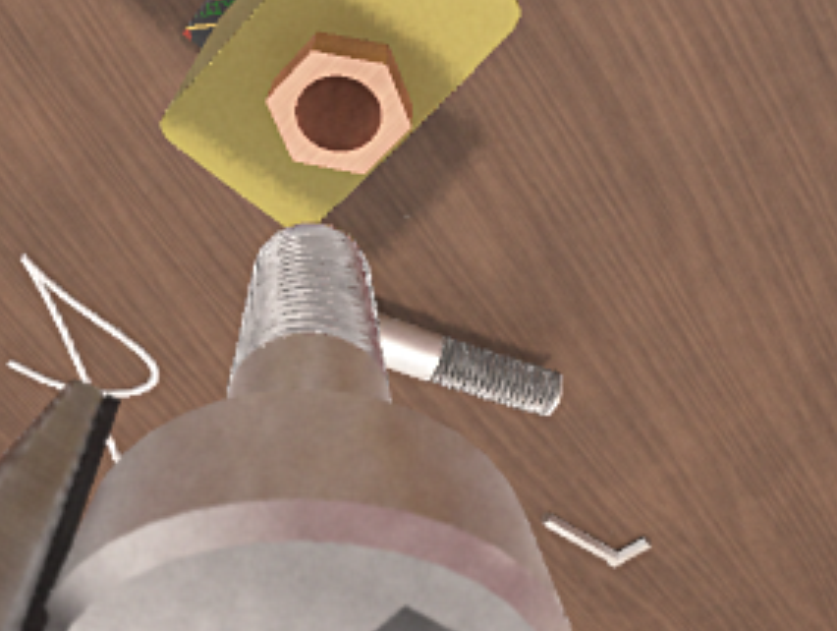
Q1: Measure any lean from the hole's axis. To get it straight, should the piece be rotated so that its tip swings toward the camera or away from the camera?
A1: Toward the camera
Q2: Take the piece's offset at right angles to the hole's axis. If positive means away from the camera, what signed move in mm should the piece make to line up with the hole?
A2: +3.6 mm
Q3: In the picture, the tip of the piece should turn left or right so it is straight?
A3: right
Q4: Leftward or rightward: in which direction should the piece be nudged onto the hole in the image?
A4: Leftward
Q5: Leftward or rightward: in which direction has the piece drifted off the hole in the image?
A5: Rightward
